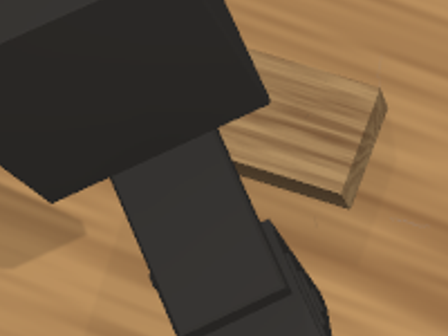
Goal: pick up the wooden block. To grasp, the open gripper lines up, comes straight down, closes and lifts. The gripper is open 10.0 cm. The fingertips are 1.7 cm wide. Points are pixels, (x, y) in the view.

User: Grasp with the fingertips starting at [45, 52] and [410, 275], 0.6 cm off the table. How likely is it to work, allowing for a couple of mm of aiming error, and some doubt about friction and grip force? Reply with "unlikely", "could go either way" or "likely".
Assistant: could go either way
